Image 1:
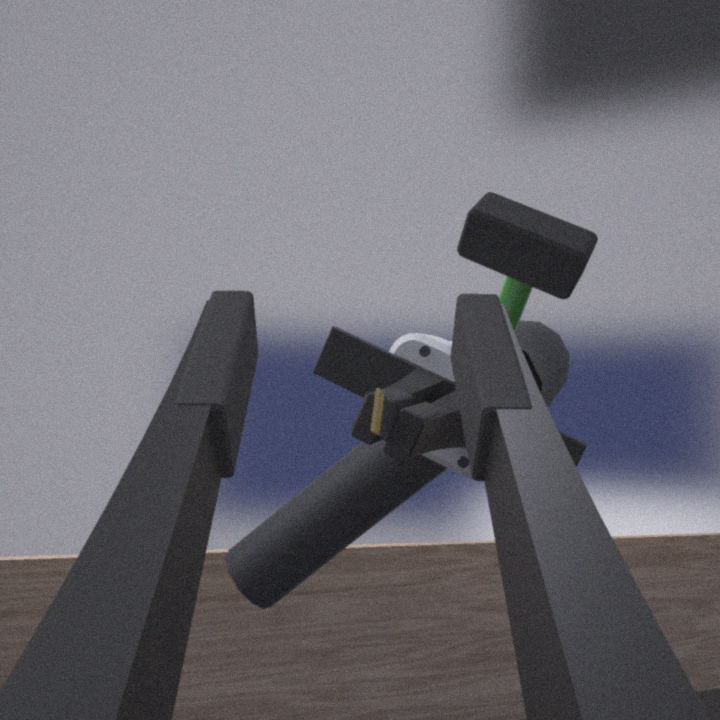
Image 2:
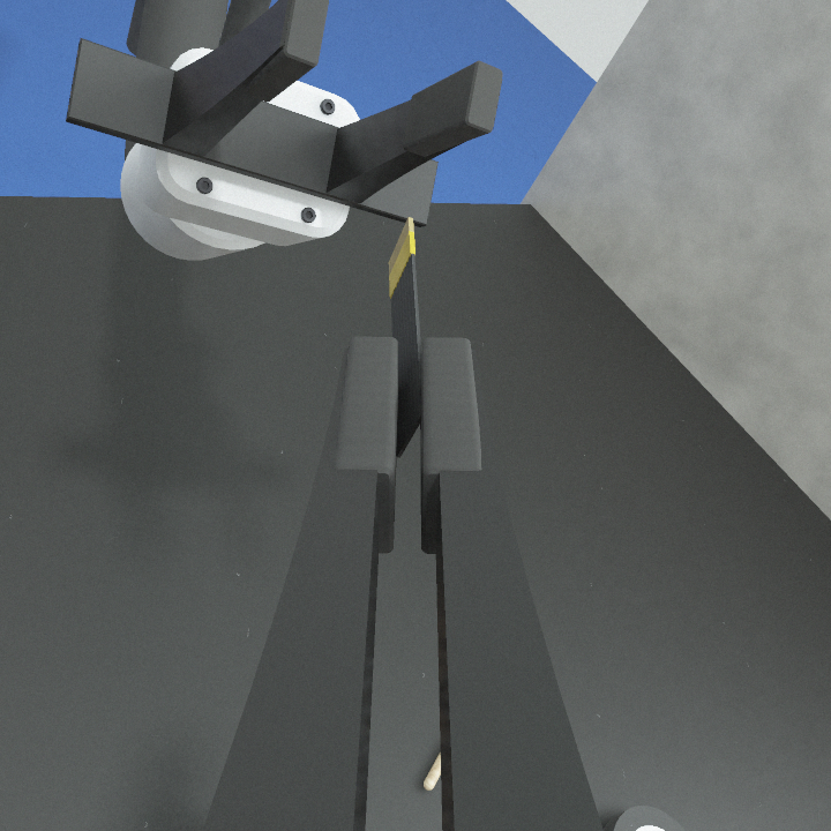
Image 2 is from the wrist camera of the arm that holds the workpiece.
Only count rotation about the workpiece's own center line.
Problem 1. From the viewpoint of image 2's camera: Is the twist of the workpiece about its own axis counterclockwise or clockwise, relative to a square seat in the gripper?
Clockwise

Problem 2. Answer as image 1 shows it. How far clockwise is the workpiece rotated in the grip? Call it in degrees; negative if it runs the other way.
-20

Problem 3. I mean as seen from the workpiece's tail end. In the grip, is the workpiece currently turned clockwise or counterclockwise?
Clockwise

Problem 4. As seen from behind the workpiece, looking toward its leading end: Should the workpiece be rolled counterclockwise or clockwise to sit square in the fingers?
Counterclockwise
